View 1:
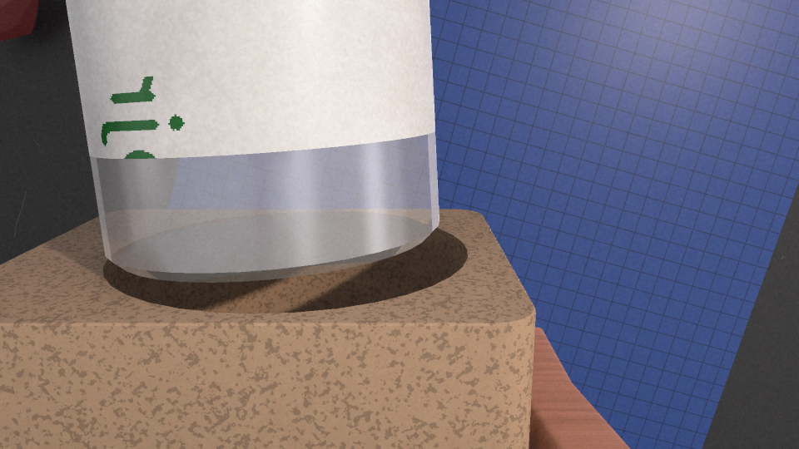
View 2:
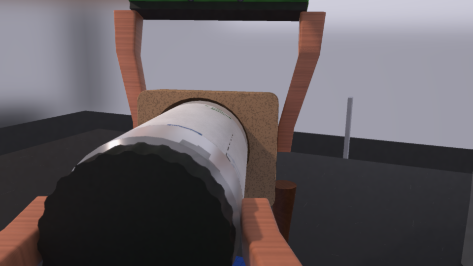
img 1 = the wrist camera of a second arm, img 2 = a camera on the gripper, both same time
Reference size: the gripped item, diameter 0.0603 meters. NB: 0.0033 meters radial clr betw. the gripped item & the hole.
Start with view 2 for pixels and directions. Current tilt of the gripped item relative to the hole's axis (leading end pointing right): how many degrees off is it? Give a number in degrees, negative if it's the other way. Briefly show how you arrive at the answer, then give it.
Leading end at [200, 147]
50 mm back along its center line: [186, 168]
If it were straight, that would be at [181, 164]
The difference has a component of 5.6 px right
At about 1.93 px/mm, that's 5.6 / 1.93 = 2.9 mm
Its back end leans asin(2.9 / 50) = 3° that way, so its leading end points left
So: -3

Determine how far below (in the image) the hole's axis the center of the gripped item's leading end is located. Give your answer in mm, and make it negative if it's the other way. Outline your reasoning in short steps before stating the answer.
Leading end at [200, 147], hole at [198, 149]
Gap along the axis ≈ 2.5 mm
Pushed straight in, it lands at [201, 147]
Its miss has a component of 2.6 px up in the image
Scale that way ≈ 1.53 px/mm
Offset = 2.6 / 1.53 = 1.7 mm
So: -1.7

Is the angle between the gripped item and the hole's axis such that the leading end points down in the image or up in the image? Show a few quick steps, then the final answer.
Leading end at [200, 147]
50 mm back along its center line: [186, 168]
If it were straight, that would be at [181, 164]
The difference has a component of 3.8 px down in the image
At about 1.93 px/mm, that's 3.8 / 1.93 = 2.0 mm
Its back end leans asin(2.0 / 50) = 2° that way, so its leading end points up in the image
So: Up

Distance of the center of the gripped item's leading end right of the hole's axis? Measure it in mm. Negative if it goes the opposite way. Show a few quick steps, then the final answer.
Leading end at [200, 147], hole at [198, 149]
Gap along the axis ≈ 2.5 mm
Pushed straight in, it lands at [201, 147]
Its miss has a component of 3.3 px right
Scale that way ≈ 1.53 px/mm
Offset = 3.3 / 1.53 = 2.2 mm
So: 2.2
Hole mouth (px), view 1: [293, 249]
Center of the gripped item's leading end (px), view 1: [280, 239]
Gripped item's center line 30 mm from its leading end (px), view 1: [264, 76]
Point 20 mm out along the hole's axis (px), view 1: [288, 145]
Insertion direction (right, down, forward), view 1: [0.00, 0.97, 0.24]
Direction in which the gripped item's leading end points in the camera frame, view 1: [0.06, 0.98, 0.20]
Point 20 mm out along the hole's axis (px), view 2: [191, 155]
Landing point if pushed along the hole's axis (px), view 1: [280, 251]
